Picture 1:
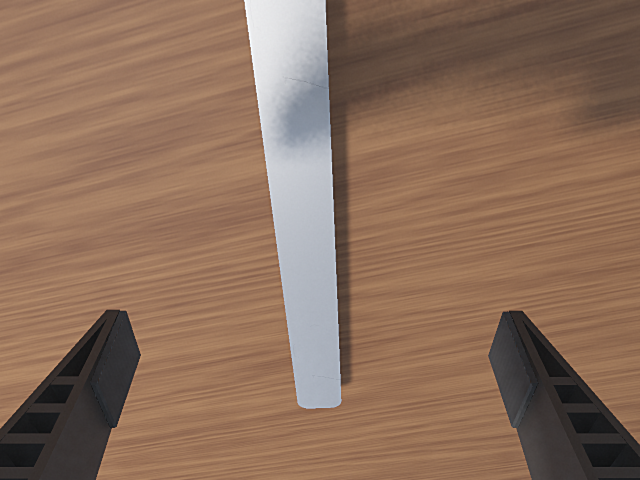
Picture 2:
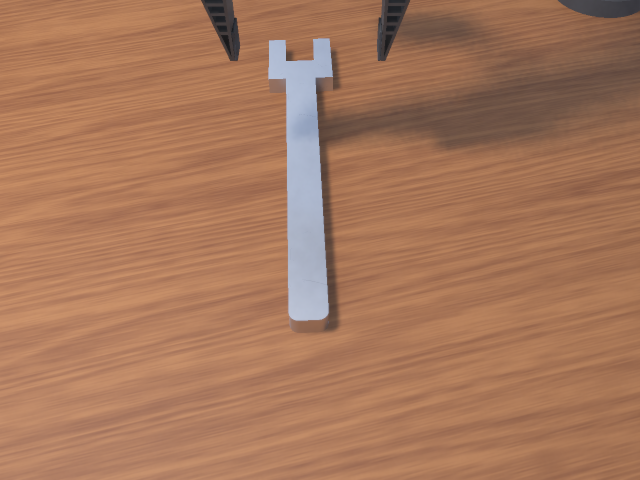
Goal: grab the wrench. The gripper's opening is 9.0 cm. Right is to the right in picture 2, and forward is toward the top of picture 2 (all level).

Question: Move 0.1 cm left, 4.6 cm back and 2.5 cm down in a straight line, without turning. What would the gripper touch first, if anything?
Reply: Nothing
